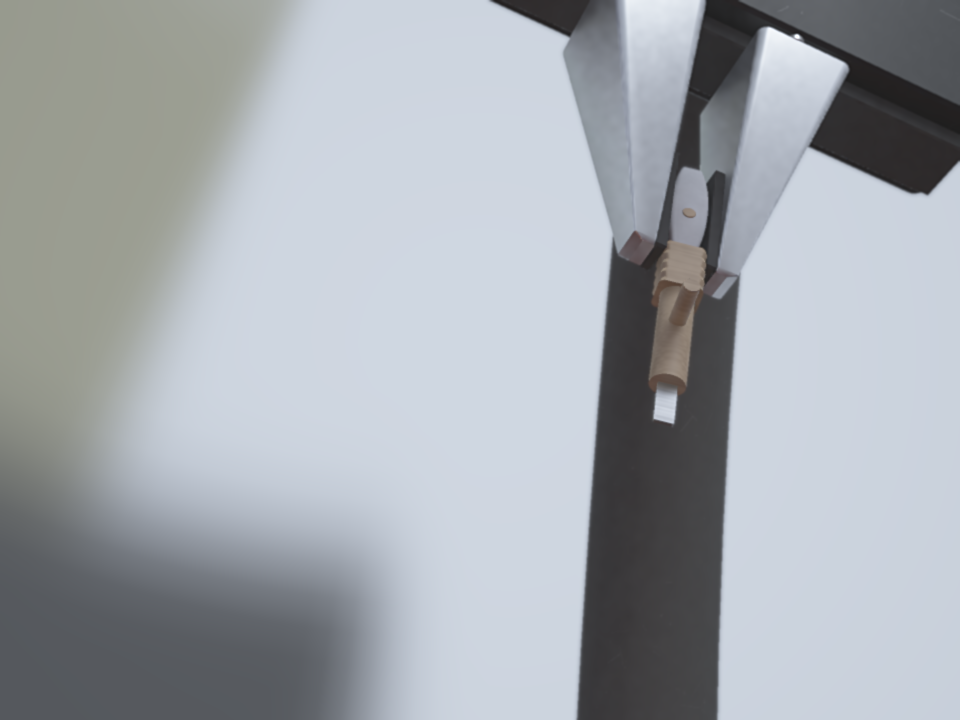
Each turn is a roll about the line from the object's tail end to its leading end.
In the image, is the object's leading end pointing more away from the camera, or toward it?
Toward
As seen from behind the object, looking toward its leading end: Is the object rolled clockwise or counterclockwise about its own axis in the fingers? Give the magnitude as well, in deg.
12° clockwise
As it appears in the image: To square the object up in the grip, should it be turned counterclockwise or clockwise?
Clockwise
